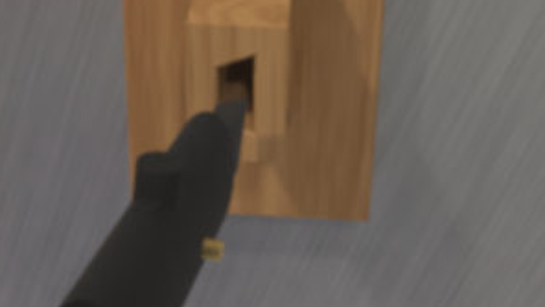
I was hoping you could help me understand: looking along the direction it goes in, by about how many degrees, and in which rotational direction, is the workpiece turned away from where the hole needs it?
6° clockwise
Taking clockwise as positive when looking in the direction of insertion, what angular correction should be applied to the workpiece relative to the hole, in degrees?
-6°
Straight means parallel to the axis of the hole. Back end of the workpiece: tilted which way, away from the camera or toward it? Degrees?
Toward the camera, 7°
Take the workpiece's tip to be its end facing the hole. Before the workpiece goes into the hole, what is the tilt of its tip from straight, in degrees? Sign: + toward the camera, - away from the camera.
-7°
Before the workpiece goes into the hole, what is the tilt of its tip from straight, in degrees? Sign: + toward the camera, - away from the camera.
-7°
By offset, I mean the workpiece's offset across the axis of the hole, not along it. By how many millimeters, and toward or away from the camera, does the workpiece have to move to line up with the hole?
2 mm toward the camera.
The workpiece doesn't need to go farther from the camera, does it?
No, it doesn't.
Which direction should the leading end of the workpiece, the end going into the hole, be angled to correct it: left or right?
left
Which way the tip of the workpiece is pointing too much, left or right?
It points too much to the right.
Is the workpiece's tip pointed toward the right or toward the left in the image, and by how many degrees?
Toward the right, 8°
